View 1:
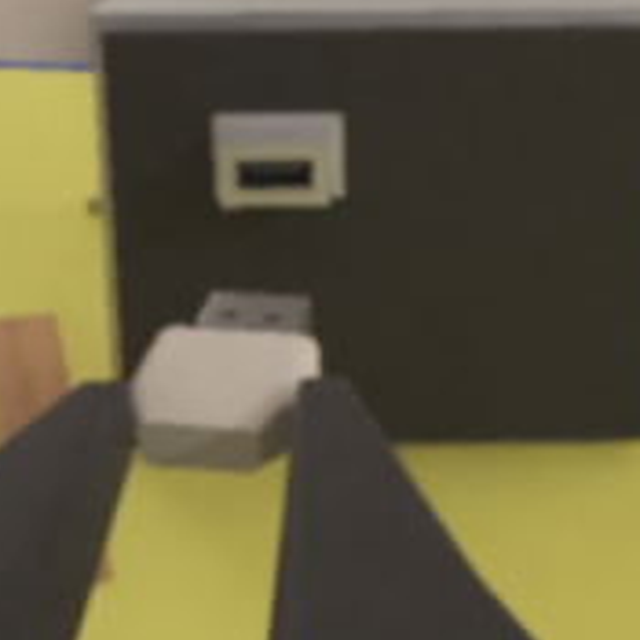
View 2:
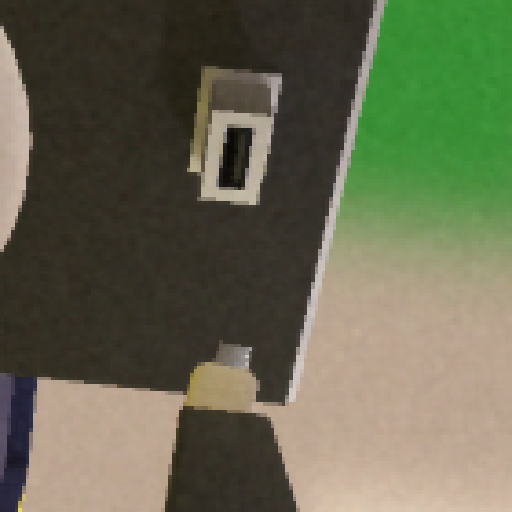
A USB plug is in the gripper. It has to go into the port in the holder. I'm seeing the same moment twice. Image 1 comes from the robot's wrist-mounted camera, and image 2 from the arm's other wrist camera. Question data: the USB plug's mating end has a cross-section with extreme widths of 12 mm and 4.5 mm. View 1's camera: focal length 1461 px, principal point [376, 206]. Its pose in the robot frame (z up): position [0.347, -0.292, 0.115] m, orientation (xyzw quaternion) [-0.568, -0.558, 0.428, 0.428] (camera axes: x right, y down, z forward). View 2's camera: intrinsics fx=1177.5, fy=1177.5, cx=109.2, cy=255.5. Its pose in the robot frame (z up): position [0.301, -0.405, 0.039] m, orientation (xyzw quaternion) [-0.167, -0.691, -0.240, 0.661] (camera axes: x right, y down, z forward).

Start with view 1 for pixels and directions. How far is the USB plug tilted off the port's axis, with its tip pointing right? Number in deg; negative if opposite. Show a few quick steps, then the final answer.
Tip at [262, 310]
30 mm back along its center line: [199, 447]
If it were straight, that would be at [244, 407]
The difference has a component of 47.4 px left
At about 9.65 px/mm, that's 47.4 / 9.65 = 4.9 mm
Its back end leans asin(4.9 / 30) = 9° that way, so its tip points right
Final answer: 9
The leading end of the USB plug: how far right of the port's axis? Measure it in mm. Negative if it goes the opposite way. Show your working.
Tip at [262, 310], port at [274, 174]
Gap along the axis ≈ 60.3 mm
Pushed straight in, it lands at [286, 185]
Its miss has a component of 11.6 px right
Scale that way ≈ 6.16 px/mm
Offset = 11.6 / 6.16 = 1.9 mm
Final answer: 1.9
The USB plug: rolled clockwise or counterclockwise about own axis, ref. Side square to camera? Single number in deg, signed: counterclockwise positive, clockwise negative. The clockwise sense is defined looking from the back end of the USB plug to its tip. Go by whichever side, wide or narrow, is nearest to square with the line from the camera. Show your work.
Across its tip, its midline runs from [215, 307] to [310, 312]
Square to the camera, that would run from [218, 289] to [307, 330]
So it's rolled about 25° counterclockwise
Final answer: 25
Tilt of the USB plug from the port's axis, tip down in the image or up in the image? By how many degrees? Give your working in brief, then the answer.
Tip at [262, 310]
30 mm back along its center line: [199, 447]
If it were straight, that would be at [244, 407]
The difference has a component of 42.4 px down in the image
At about 8.9 px/mm, that's 42.4 / 8.9 = 4.8 mm
Its back end leans asin(4.8 / 30) = 9° that way, so its tip points up in the image
Final answer: Up, 9 degrees
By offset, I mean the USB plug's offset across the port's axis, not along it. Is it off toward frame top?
No
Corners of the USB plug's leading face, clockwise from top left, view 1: [214, 291], [310, 296], [311, 329], [216, 323]
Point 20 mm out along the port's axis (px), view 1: [266, 207]
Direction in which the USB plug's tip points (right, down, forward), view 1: [0.15, -0.41, 0.90]
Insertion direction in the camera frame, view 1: [-0.01, -0.27, 0.96]
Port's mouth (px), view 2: [235, 158]
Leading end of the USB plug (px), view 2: [228, 383]
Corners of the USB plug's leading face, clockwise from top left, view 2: [218, 341], [251, 347], [237, 424], [205, 417]
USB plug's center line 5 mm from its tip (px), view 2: [223, 401]
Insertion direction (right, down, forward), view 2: [0.07, -0.55, 0.83]
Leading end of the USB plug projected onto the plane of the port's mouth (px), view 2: [223, 166]
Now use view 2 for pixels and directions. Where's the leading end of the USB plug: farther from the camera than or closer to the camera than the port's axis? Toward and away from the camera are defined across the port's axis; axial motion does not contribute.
Farther
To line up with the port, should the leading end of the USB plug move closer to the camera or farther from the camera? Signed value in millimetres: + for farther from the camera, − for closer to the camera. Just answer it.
-1.5
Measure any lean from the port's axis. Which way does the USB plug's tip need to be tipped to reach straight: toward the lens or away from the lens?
Toward the lens, by 11°.
